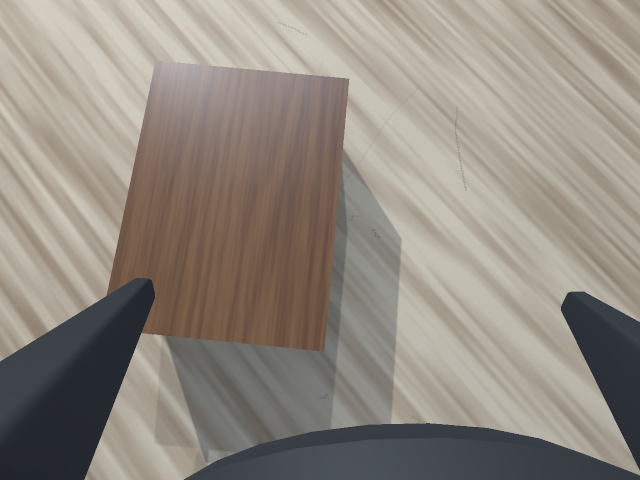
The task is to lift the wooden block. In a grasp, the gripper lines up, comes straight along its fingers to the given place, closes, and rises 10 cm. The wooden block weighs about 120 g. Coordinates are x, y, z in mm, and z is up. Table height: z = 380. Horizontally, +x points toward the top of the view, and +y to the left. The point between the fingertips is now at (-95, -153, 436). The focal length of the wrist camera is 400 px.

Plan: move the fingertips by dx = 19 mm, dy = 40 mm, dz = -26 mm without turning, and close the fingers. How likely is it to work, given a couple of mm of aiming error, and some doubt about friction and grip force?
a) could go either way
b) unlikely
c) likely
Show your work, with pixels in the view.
Open fingertips: (60, 232) and (374, 242)
Their height above the table: 30 mm
Way in: clear.
The fingers overlap it by 22 mm from their tips.
Width at the pads: 60 mm
Once gripped, the pads press on it about 5° from head-on.
Weight: about 120 g
Center of mass: (246, 215)
The pads can hold that.
Answer: c

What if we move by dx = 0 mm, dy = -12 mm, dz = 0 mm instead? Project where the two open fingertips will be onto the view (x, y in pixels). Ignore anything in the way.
(205, 287) and (615, 300)
